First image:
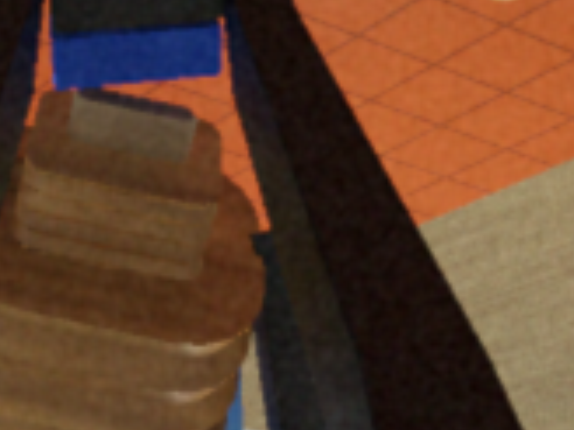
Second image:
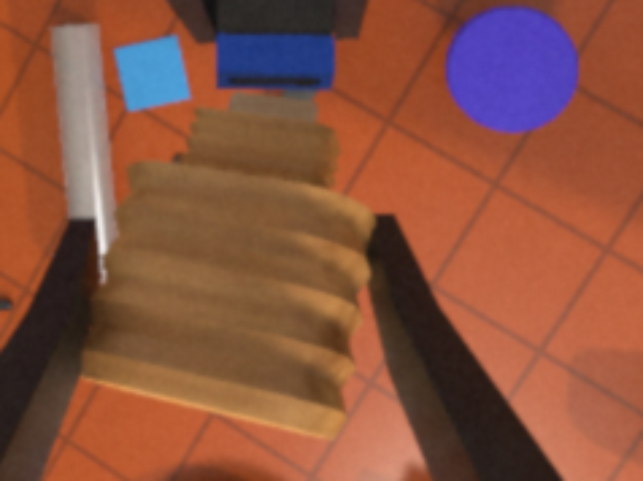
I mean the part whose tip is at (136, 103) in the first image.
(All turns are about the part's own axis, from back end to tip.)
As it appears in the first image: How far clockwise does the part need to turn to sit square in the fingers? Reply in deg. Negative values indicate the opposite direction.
-12
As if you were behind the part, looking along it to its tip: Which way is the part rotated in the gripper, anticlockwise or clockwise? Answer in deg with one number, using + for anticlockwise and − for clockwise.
12
